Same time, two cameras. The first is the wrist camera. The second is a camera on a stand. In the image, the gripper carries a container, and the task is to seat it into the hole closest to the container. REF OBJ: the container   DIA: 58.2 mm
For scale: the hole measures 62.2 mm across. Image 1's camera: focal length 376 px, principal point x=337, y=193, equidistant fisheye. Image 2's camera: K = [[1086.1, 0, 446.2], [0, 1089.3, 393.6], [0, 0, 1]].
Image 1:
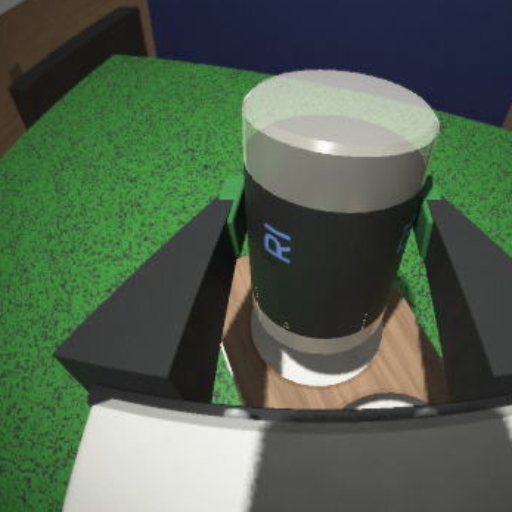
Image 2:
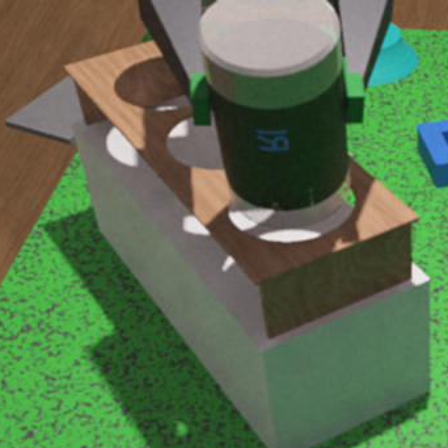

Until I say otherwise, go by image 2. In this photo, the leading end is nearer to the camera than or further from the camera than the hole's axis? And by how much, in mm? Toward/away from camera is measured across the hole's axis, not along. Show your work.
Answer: Image 2: leading end at x=289, y=186, hole at x=291, y=200
Image 1: leading end at x=319, y=299, hole at x=317, y=320
Let g be the gap along the axis, d the offset away from image 2's camera, and s the offset to the right in image 2
s ≈ 0.0 mm
In image 2 it looks 6.9 mm out along the axis: 0.82 g + 0.57 d = 6.9
In image 1 it looks 9.7 mm out along the axis: 0.39 g - 0.92 d - 0.09 s = 9.7
Solving: g = 12.2 mm, d = -5.4 mm
So: nearer, 5.4 mm
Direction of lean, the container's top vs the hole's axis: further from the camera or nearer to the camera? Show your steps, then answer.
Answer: If it were straight, the container would be seen about 56° from end-on
It's seen about 45° from end-on
Its top leans 56 - 45 = 11° nearer to the camera, so its leading end points further from the camera
So: nearer
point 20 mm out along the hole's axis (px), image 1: x=319, y=302
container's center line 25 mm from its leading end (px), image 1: x=323, y=261
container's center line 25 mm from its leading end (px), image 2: x=284, y=147
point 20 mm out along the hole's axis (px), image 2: x=287, y=166
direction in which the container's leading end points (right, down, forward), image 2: [-0.02, 0.56, 0.83]
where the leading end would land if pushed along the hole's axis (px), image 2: x=292, y=207
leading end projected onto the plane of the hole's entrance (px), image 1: x=317, y=310
